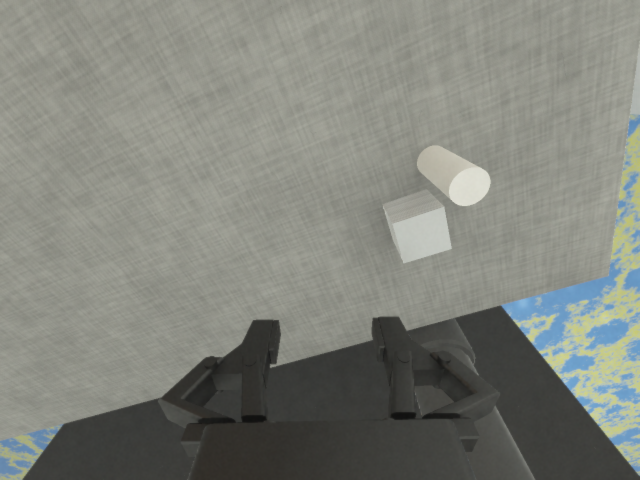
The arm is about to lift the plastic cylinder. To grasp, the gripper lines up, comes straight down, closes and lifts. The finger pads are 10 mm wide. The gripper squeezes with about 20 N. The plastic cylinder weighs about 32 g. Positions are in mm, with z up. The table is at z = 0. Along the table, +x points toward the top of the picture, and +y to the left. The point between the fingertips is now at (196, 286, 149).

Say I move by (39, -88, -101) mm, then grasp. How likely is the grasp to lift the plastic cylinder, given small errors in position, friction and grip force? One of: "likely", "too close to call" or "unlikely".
likely

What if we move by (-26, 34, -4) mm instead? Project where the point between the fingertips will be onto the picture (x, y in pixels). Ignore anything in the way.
(258, 356)

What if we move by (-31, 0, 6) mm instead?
(325, 380)
